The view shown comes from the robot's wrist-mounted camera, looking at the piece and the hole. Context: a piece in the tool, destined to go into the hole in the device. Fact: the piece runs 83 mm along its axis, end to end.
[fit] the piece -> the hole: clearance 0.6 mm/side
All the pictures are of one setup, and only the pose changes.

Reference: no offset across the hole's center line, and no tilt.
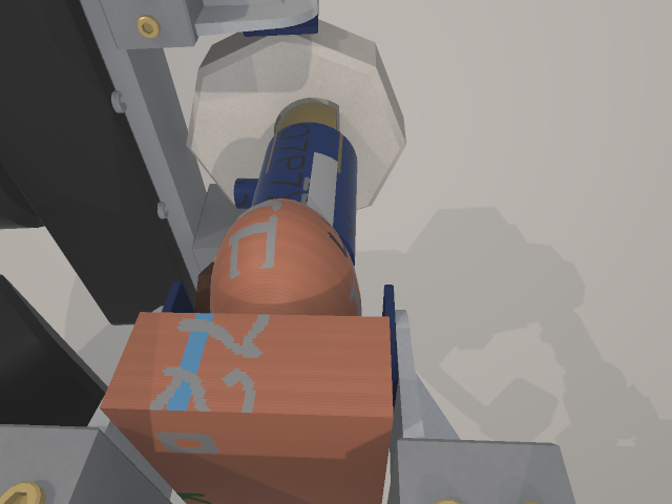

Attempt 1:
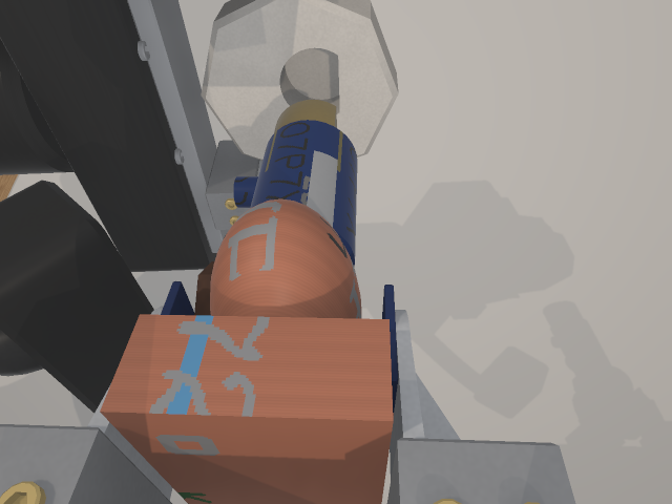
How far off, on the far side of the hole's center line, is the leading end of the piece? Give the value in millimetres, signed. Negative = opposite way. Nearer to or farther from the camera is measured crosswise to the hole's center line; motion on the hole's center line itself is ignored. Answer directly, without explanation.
1.2
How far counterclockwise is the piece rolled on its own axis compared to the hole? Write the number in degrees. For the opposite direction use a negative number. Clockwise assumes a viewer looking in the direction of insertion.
0

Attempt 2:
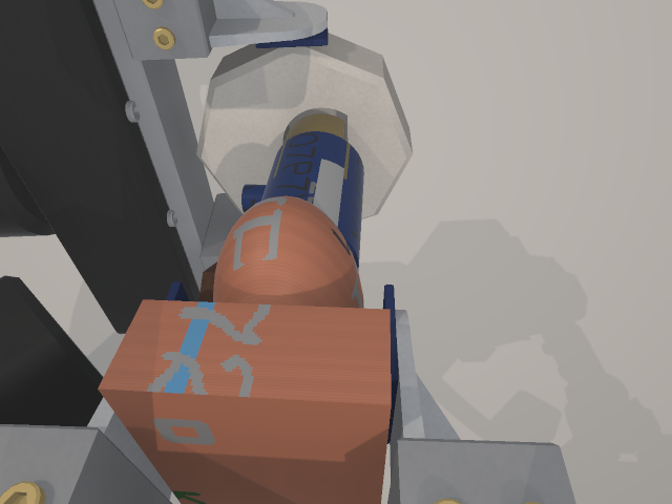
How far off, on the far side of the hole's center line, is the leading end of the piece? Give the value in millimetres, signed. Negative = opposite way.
0.3
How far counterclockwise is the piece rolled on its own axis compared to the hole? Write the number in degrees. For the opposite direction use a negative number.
0

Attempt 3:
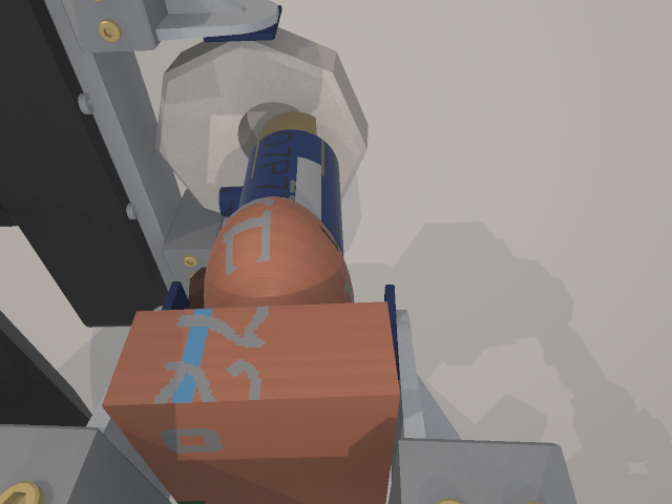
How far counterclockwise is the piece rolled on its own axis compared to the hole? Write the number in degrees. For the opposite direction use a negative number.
0

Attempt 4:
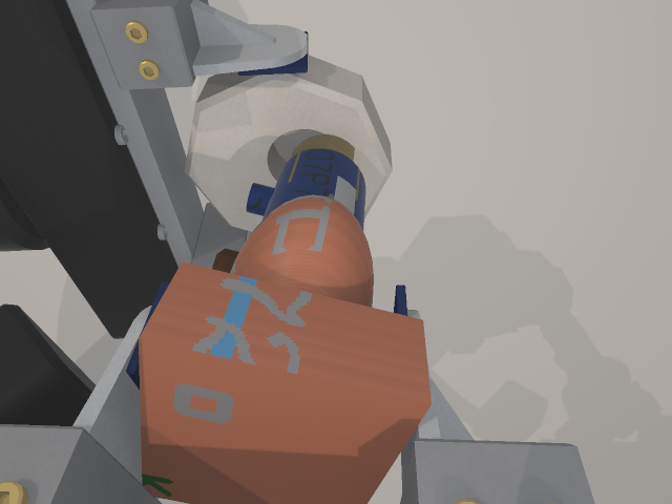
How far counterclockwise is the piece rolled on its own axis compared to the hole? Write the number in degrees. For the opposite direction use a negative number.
-15
